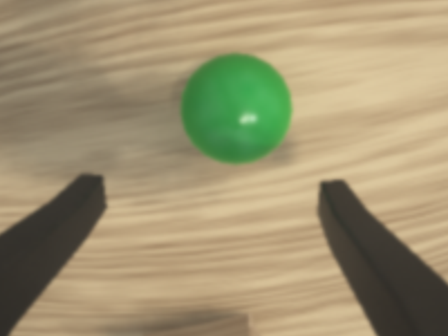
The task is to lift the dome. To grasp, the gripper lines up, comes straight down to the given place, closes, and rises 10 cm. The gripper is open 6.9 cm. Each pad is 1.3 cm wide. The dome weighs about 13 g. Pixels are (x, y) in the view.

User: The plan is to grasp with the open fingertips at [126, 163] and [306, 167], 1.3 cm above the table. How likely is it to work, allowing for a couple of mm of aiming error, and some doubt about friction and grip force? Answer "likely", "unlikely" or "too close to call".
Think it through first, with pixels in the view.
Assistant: Way in: clear.
The fingers overlap it by 0.5 cm from their tips.
They meet a corner or a slope.
That's too steep for friction to hold.
Answer: unlikely
